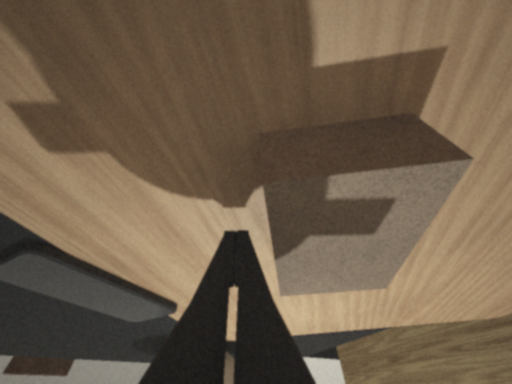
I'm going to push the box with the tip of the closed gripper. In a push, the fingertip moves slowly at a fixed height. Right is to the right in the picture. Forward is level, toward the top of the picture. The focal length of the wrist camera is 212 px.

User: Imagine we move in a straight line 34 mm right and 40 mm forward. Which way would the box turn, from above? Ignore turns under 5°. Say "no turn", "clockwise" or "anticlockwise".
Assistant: clockwise
